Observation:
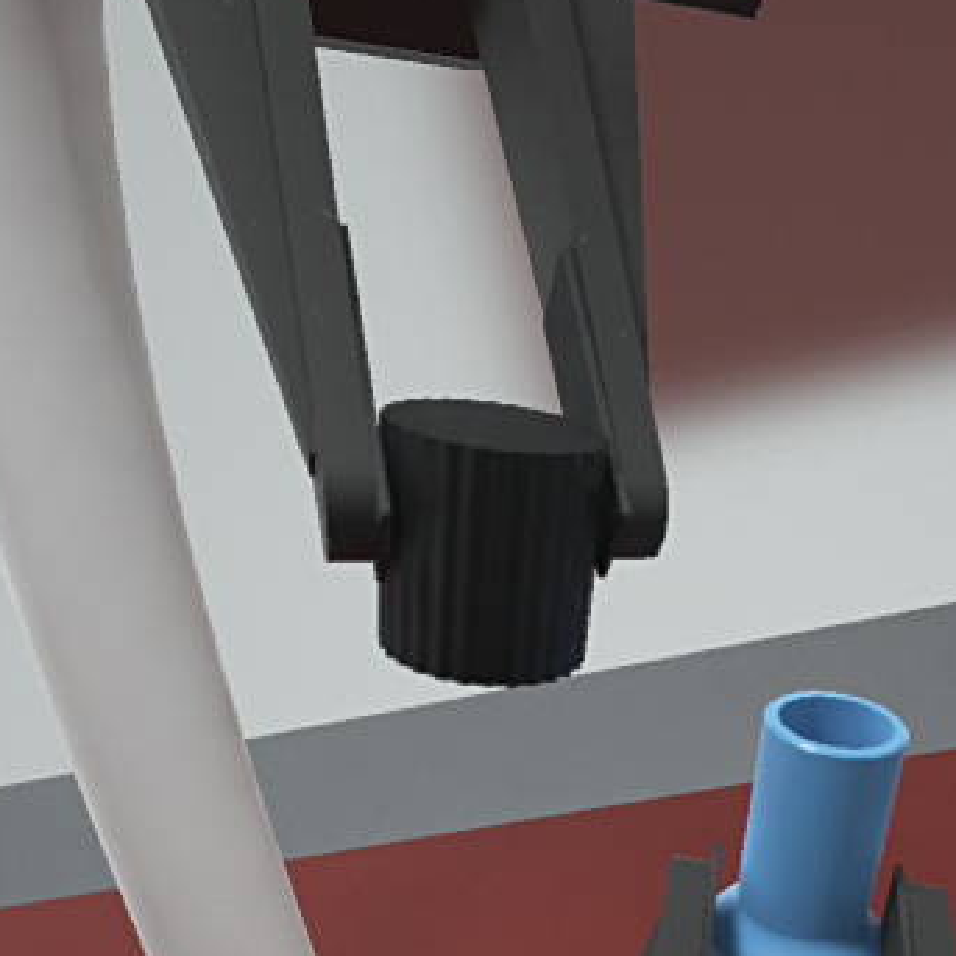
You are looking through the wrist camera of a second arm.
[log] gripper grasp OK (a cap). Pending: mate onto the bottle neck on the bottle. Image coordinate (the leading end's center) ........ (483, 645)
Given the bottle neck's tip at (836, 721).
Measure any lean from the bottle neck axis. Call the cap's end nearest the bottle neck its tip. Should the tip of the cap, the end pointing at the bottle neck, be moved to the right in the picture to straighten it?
Yes
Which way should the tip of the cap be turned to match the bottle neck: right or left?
Right
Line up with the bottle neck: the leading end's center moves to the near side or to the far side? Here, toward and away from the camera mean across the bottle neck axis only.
Near side
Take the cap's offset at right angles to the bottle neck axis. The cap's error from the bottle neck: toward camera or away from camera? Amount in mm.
Away from camera, 2.6 mm.
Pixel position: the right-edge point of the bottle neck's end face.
(908, 728)
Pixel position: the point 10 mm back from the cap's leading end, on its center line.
(490, 535)
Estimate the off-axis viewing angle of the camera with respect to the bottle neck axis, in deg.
65 degrees
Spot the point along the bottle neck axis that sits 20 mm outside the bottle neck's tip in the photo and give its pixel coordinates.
(879, 500)
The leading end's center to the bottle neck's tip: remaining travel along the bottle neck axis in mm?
2.6 mm
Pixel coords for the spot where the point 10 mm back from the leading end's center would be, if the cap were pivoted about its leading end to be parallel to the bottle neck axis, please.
(484, 535)
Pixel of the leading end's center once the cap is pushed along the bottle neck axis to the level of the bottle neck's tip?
(483, 672)
